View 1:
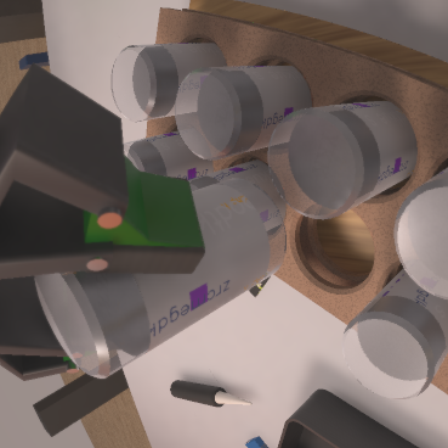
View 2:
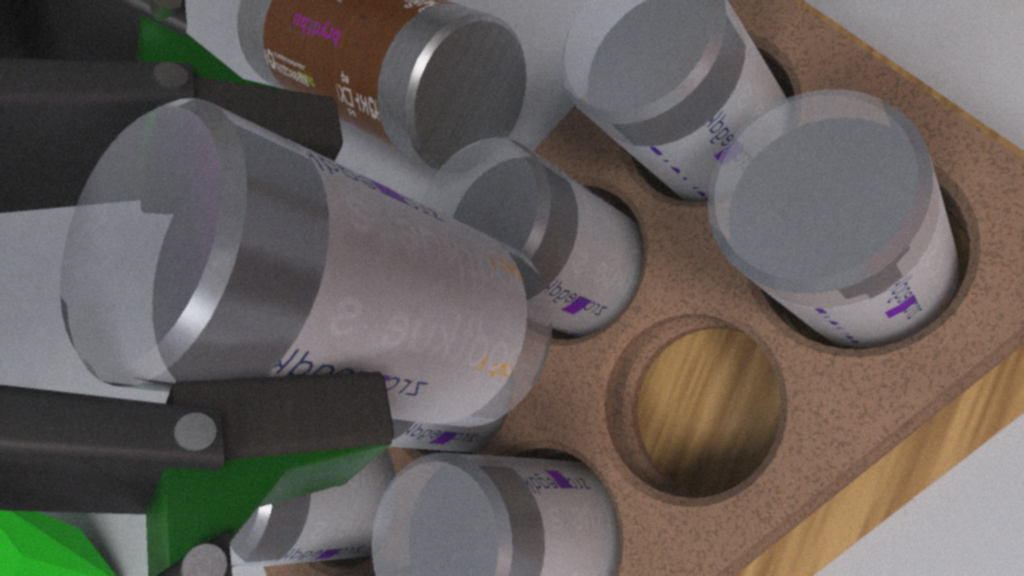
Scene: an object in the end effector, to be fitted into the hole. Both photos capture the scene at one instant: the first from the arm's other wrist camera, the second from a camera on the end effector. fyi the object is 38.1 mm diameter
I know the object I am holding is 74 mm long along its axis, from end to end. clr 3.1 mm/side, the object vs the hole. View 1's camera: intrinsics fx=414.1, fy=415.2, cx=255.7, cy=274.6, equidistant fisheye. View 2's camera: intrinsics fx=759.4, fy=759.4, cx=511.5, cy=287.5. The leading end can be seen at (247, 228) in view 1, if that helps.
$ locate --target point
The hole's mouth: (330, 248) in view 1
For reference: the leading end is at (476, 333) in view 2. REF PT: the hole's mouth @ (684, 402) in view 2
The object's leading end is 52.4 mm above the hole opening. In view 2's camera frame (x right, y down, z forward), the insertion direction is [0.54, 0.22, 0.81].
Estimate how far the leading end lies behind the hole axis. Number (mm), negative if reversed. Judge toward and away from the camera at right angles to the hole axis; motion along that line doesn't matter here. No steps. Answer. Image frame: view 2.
+26
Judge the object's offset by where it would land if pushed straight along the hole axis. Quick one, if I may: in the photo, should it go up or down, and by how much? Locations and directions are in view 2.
Down, 2 mm
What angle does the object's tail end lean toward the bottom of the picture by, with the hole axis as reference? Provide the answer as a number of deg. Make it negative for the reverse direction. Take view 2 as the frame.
0
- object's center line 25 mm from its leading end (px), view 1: (197, 252)
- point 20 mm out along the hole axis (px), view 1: (307, 263)
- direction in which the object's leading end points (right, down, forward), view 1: [0.64, -0.38, 0.67]
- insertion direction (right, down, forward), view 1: [0.64, -0.38, 0.67]
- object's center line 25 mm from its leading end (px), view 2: (395, 309)
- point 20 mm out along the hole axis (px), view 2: (651, 394)
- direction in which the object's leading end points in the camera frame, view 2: [0.54, 0.22, 0.81]
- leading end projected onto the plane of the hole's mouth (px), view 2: (593, 367)
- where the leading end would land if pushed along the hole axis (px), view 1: (322, 194)
